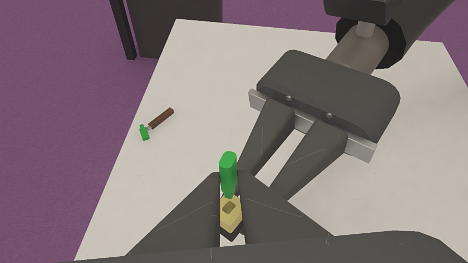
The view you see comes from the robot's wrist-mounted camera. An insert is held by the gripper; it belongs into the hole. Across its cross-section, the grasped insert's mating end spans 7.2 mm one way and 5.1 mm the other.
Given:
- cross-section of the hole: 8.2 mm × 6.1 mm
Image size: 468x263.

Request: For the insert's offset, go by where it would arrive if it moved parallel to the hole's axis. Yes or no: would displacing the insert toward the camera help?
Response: Yes

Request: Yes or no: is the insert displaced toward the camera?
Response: No

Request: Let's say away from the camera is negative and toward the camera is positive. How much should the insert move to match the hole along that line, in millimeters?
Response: +4.9 mm

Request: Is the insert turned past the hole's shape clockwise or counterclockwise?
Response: counterclockwise

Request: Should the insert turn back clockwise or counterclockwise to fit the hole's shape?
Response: clockwise

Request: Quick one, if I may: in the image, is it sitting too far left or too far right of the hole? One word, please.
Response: right

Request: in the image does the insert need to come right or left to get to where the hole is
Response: left

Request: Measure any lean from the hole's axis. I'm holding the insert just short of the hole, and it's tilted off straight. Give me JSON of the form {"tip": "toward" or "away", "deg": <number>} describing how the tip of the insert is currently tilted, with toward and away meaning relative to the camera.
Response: {"tip": "toward", "deg": 2}

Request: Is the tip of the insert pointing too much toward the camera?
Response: Yes

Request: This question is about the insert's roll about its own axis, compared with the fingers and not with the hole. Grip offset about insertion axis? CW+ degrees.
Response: +25°

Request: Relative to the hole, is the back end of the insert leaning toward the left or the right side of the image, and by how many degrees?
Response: Toward the right side, 2 degrees

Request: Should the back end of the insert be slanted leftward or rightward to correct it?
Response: It should be slanted leftward.

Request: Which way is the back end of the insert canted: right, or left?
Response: It's canted right.
